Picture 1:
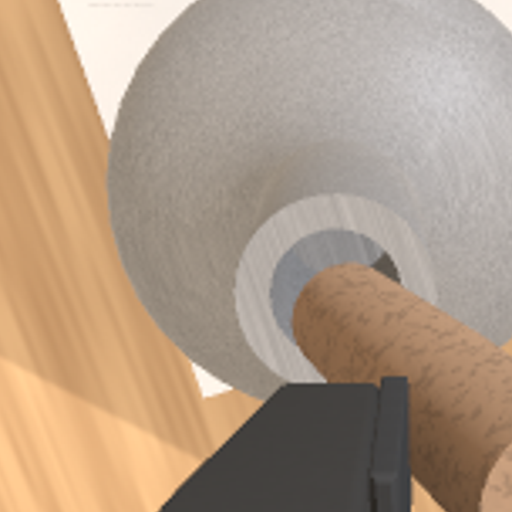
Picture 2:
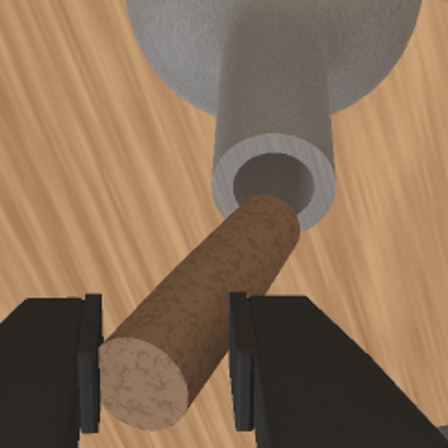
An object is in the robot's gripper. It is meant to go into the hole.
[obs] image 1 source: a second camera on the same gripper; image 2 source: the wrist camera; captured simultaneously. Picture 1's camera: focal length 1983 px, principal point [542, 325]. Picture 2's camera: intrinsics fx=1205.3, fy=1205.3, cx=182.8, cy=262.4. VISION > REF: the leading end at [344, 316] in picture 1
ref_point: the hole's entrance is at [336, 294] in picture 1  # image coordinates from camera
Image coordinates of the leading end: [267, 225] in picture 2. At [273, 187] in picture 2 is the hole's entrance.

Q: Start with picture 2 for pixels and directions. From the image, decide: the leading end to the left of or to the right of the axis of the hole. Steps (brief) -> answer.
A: Leading end at [267, 225], hole at [273, 187]
Gap along the axis ≈ 9.8 mm
Pushed straight in, it lands at [268, 187]
Its miss has a component of 5.5 px to the left
Scale that way ≈ 7.0 px/mm
Offset = 5.5 / 7.0 = 0.8 mm
Final answer: left
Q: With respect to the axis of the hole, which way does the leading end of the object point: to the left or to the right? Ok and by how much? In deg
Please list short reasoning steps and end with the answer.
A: Leading end at [267, 225]
30 mm back along its center line: [180, 333]
If it were straight, that would be at [267, 371]
The difference has a component of 86.8 px to the left
At about 8.57 px/mm, that's 86.8 / 8.57 = 10.1 mm
Its rear end leans asin(10.1 / 30) = 20° that way, so its leading end points to the right
Final answer: right, 20 degrees
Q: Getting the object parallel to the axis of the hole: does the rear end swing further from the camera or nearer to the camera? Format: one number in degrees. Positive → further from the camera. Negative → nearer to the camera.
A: 8
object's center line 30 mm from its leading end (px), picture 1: [490, 440]
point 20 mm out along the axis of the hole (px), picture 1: [334, 342]
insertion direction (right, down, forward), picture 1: [-0.09, -0.20, 0.97]
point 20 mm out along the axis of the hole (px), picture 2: [273, 270]
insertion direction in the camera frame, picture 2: [0.06, -0.59, 0.81]
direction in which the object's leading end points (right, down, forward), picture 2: [0.40, -0.44, 0.80]
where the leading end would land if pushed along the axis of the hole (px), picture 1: [345, 294]
